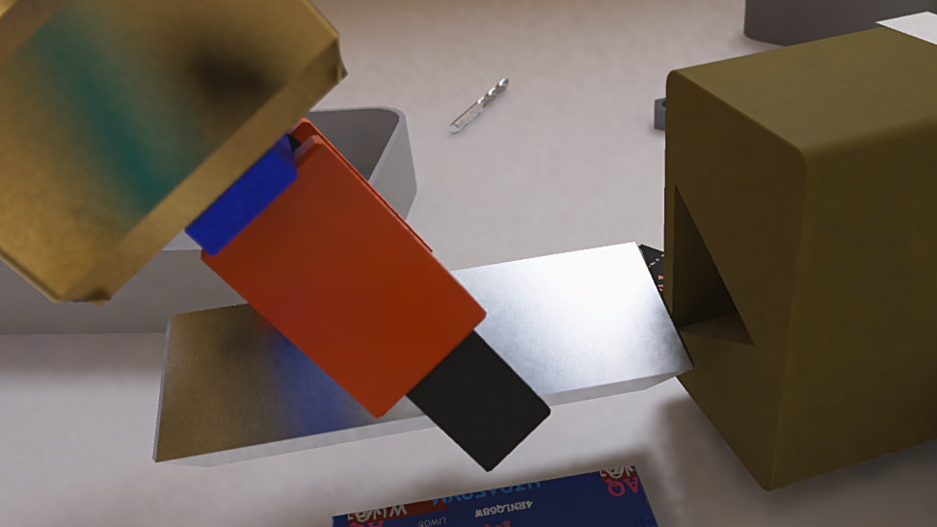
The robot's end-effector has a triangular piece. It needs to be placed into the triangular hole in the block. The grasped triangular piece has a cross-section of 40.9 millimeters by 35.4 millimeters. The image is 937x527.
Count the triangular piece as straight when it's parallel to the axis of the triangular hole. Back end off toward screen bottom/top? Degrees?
Toward screen top, 4.9°

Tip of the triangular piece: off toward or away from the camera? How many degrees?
Toward, 3.3°

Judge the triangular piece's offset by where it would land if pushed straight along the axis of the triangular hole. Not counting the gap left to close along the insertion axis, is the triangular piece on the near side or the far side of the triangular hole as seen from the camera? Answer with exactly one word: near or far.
far

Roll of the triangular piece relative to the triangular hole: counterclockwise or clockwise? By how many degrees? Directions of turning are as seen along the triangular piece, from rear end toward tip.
16.2° counterclockwise

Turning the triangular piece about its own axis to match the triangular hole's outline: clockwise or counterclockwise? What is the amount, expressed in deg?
16.2° clockwise
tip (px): [660, 332]
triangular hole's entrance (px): [697, 285]
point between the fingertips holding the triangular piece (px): [492, 399]
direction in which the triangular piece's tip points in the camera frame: [0.98, -0.15, 0.11]
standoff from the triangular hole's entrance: 10.0 mm
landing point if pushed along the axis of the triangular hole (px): [697, 322]
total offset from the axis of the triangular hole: 10.6 mm
